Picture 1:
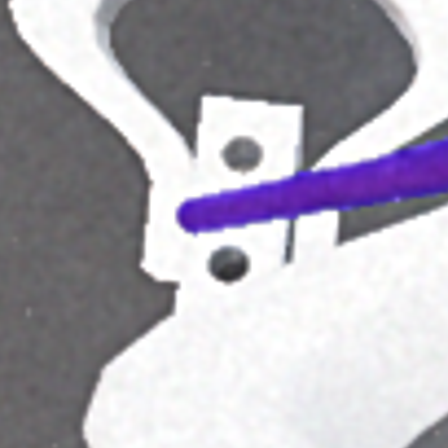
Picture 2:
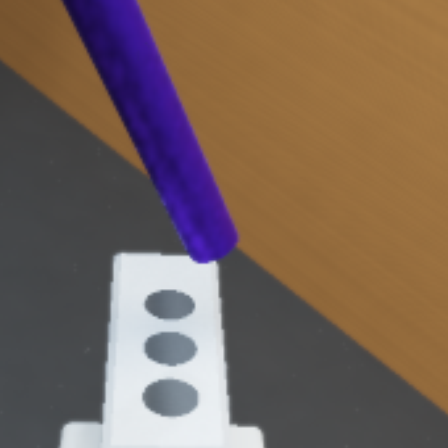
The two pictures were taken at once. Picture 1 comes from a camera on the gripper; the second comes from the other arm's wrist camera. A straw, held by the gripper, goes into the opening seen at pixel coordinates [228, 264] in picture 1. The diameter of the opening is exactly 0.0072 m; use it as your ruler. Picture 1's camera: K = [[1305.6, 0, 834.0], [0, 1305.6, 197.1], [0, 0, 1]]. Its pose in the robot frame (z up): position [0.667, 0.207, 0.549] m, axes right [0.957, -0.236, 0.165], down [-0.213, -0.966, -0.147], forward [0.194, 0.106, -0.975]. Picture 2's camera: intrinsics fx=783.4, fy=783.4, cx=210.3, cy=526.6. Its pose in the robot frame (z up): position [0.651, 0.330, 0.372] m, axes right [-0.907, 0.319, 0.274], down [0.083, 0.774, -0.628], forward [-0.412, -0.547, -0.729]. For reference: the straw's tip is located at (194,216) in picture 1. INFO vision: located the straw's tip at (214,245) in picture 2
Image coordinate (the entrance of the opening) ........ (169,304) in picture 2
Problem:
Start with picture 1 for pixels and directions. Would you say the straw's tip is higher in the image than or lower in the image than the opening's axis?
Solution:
higher

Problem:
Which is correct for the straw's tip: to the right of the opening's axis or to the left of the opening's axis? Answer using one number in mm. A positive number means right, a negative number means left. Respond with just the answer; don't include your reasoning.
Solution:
-4.8

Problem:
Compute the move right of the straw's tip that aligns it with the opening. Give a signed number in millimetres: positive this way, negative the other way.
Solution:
4.8

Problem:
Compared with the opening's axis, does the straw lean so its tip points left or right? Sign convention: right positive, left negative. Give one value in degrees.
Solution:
-27

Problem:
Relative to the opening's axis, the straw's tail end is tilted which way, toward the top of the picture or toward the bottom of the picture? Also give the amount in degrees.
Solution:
1° down
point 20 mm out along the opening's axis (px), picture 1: (221,252)
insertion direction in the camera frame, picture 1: [-0.37, 0.15, 0.92]
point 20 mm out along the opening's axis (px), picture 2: (173,164)
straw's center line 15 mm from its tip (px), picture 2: (161,133)
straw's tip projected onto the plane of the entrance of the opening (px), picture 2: (207,333)
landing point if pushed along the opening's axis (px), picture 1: (200,226)

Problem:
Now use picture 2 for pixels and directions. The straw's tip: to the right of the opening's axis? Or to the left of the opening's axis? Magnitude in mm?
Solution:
5.4 mm right

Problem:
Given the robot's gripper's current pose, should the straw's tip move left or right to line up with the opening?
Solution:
left

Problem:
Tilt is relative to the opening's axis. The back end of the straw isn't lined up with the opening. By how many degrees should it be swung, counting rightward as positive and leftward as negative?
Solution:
+27°

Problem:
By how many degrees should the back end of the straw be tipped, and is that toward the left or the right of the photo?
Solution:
27°, toward the right.
